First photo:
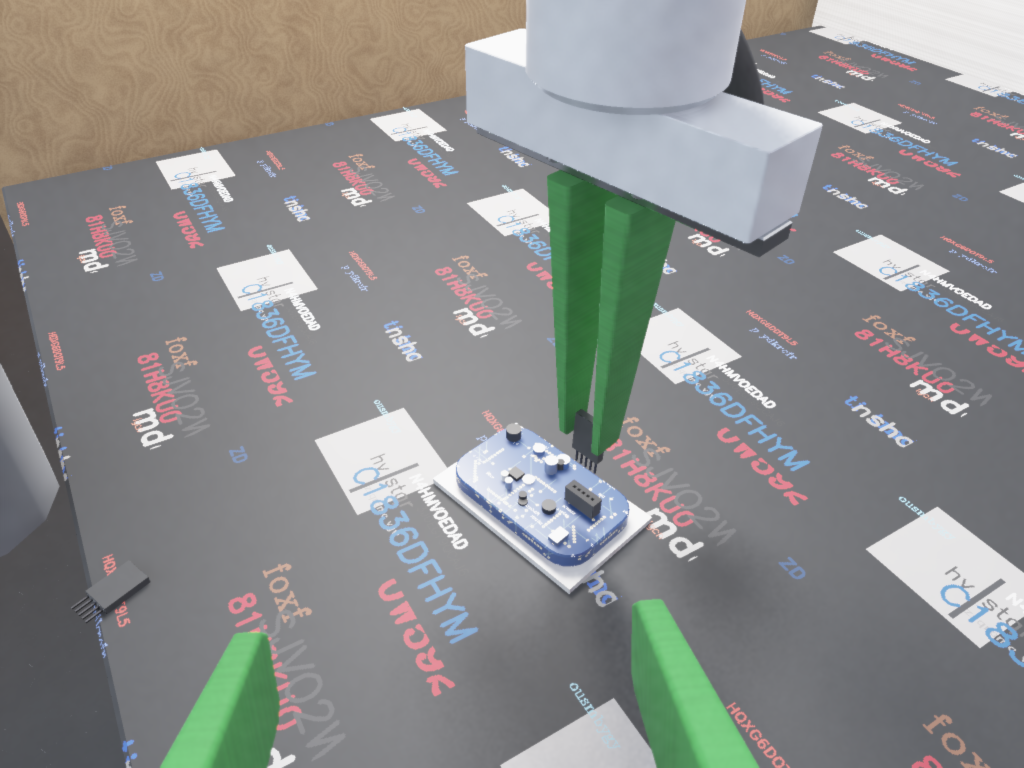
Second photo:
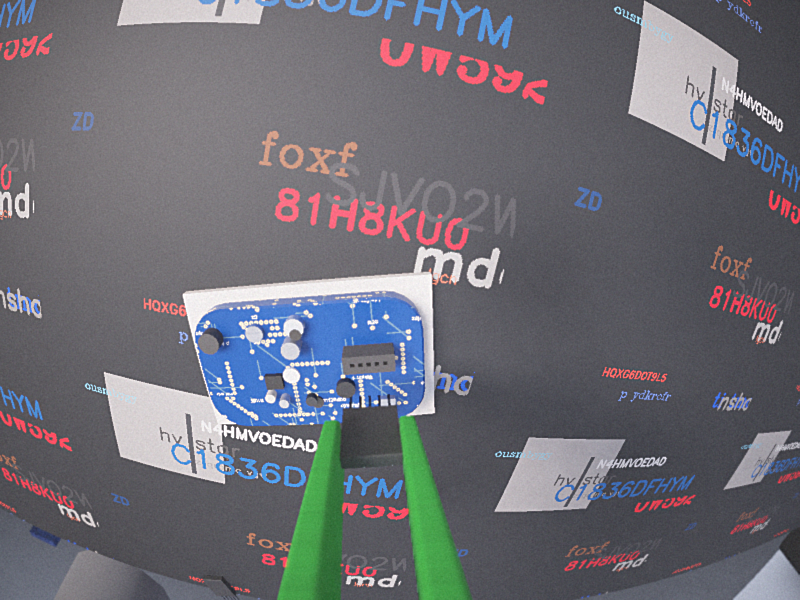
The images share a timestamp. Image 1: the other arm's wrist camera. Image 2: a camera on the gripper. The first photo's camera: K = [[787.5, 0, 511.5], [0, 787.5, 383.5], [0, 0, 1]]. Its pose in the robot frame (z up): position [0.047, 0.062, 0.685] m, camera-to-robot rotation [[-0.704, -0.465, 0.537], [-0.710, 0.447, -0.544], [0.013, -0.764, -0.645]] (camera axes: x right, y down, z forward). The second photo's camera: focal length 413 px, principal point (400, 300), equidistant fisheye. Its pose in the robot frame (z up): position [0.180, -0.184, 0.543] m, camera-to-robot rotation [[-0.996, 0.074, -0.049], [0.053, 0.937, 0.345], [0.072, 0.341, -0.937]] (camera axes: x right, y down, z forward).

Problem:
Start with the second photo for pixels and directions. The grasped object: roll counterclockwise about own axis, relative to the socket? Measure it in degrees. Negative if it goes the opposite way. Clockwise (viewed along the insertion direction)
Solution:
-1
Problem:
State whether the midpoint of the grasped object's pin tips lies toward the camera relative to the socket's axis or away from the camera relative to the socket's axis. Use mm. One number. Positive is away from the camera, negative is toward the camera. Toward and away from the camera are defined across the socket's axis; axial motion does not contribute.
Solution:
0.7
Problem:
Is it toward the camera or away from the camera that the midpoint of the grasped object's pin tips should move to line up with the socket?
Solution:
toward
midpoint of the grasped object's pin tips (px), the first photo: (585, 466)
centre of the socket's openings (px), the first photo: (583, 492)
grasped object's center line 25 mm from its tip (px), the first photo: (591, 422)
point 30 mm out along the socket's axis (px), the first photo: (588, 442)
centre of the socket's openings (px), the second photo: (368, 364)
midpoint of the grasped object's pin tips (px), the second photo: (369, 396)
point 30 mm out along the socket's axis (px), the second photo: (369, 423)
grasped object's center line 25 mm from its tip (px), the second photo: (371, 456)
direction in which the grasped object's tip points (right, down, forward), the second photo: [-0.08, -0.33, 0.94]
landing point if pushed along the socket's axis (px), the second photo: (369, 366)
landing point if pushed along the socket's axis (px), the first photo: (582, 493)
